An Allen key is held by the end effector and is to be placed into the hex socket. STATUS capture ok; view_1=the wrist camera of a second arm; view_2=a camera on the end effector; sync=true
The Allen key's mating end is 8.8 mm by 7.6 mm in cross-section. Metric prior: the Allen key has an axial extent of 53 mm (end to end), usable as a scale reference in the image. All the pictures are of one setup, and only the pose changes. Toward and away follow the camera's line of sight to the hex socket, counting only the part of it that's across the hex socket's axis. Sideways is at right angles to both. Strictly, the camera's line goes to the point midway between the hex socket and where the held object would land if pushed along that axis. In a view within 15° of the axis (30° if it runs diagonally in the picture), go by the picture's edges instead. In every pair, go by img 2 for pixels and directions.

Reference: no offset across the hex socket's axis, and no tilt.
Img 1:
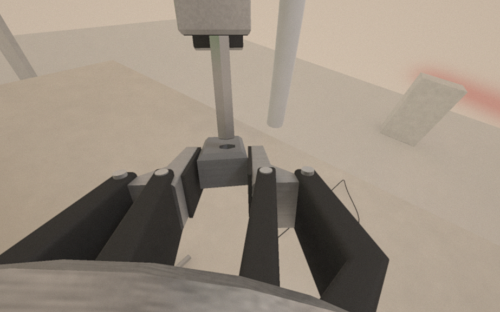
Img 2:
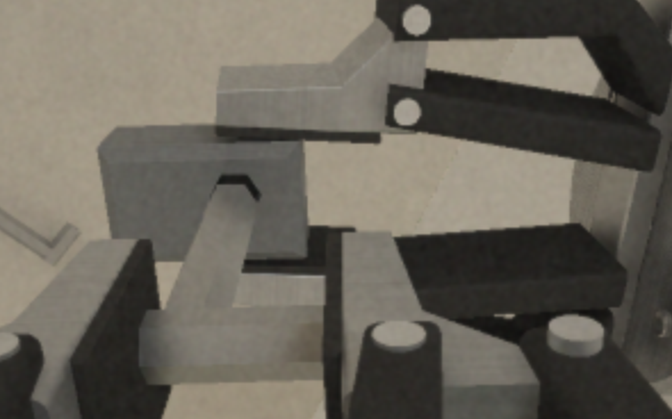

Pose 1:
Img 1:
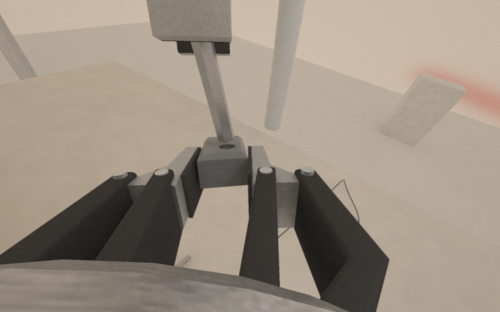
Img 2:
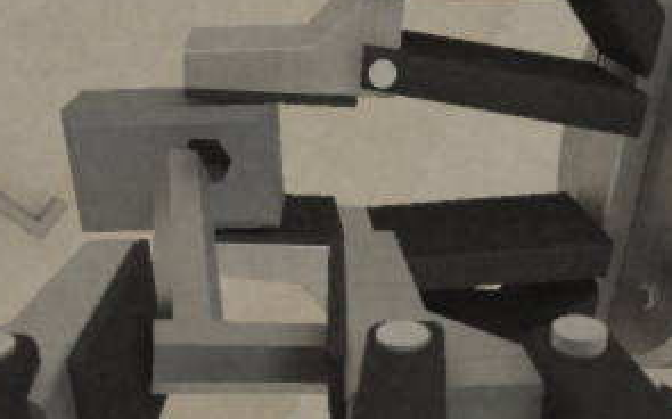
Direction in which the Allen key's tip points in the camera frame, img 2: [-0.18, -0.56, 0.81]
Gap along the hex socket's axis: 2.9 mm

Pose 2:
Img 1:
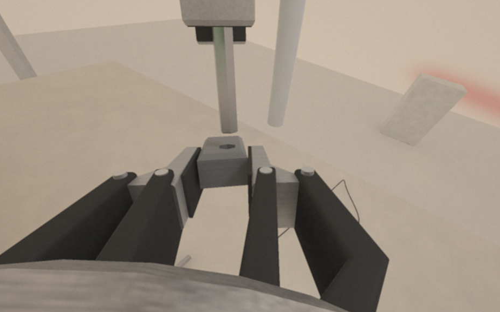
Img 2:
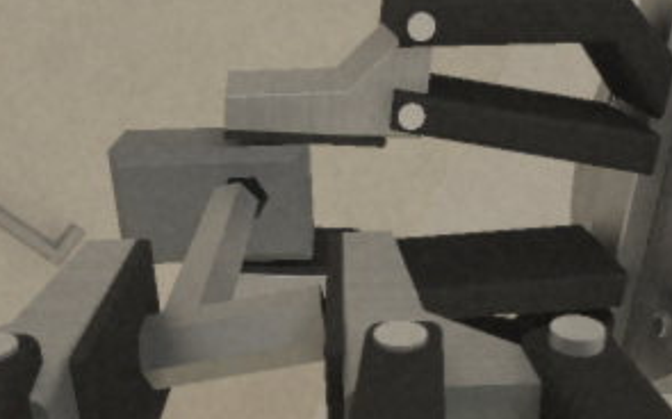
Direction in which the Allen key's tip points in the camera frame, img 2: [-0.01, -0.41, 0.91]
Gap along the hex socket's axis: 7.0 mm

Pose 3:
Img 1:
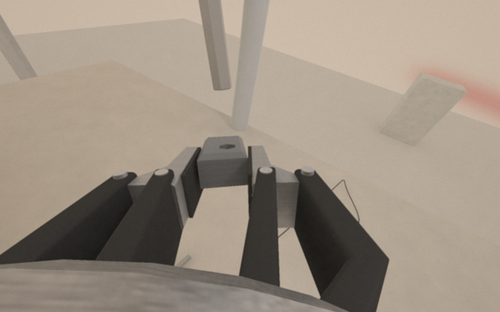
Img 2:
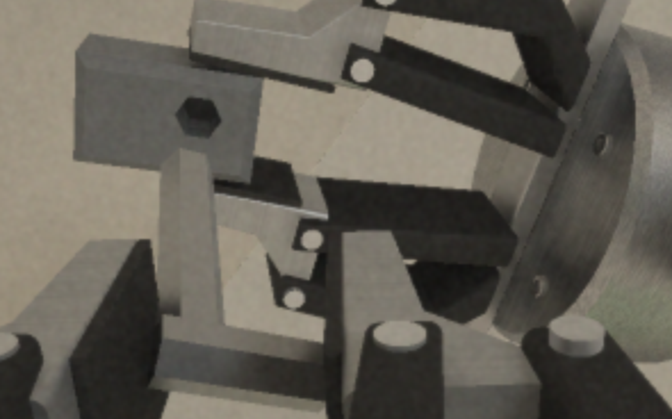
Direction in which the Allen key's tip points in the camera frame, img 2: [-0.17, -0.55, 0.81]
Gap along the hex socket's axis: 26.5 mm

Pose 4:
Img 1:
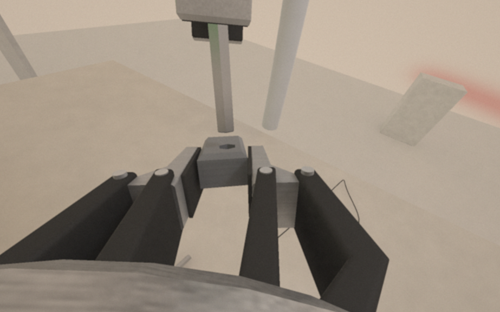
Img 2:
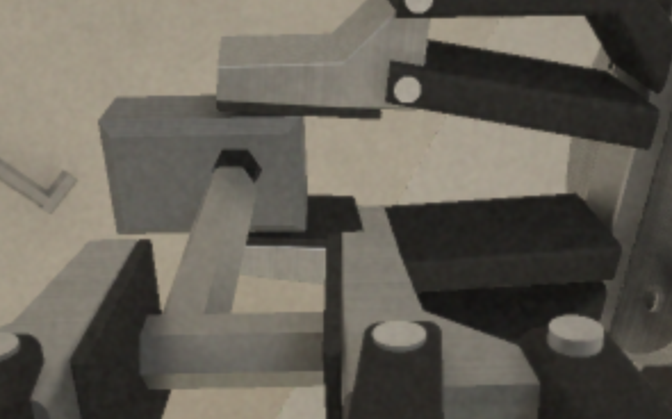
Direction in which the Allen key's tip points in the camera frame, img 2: [-0.01, -0.48, 0.87]
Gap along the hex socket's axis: 7.6 mm
